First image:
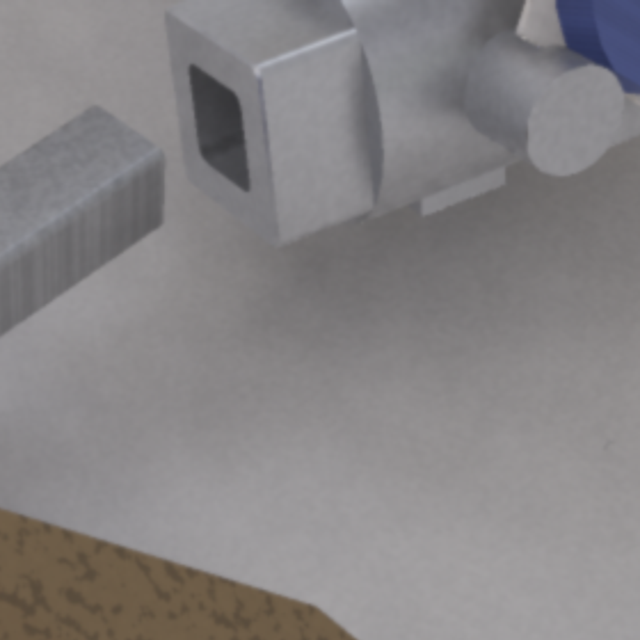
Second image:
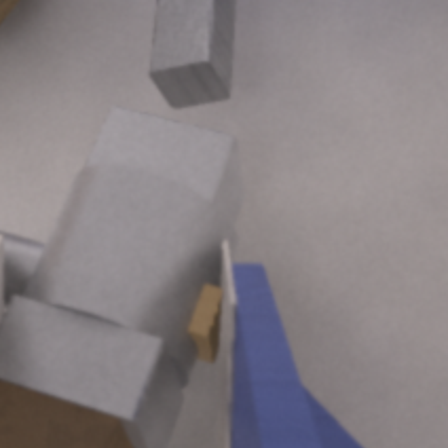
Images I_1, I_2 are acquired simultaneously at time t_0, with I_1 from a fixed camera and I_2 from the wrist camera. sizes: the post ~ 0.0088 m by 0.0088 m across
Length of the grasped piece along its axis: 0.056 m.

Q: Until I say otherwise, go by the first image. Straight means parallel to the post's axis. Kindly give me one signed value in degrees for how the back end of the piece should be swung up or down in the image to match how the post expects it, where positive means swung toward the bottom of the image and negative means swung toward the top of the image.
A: -13°
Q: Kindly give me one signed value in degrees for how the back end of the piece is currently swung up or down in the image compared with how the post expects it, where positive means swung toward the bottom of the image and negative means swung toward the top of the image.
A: +13°
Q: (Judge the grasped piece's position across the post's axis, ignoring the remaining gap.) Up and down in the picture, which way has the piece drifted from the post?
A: Down
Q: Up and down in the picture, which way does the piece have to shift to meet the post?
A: Up
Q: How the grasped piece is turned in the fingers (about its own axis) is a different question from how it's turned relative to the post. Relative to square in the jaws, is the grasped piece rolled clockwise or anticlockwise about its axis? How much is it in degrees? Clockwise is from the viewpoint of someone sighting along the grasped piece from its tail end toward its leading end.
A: 7° anticlockwise
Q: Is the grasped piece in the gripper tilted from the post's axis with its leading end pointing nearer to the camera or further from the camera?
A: Further
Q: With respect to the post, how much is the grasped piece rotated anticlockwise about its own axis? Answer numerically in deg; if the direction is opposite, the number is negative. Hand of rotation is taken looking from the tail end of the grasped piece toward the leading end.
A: -17
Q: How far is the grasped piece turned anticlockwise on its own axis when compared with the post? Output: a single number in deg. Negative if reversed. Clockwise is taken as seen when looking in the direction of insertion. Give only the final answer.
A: -17
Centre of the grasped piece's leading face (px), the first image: [219, 128]
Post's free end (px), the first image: [127, 165]
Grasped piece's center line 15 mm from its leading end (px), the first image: [372, 69]
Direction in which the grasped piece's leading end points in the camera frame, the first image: [-0.91, 0.38, -0.19]
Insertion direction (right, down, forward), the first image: [-0.76, 0.56, -0.34]
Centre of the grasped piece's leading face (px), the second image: [179, 152]
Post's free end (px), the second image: [190, 85]
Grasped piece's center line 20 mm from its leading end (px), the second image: [125, 290]
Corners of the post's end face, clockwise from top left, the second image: [146, 72], [209, 60], [233, 98], [172, 110]
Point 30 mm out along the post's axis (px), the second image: [174, 289]
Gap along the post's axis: 9.6 mm
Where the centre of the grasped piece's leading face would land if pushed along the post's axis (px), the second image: [184, 92]
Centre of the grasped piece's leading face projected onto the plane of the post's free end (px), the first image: [138, 183]
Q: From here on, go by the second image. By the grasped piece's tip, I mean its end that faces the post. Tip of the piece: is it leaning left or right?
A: Right.
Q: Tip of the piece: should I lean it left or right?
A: Left.
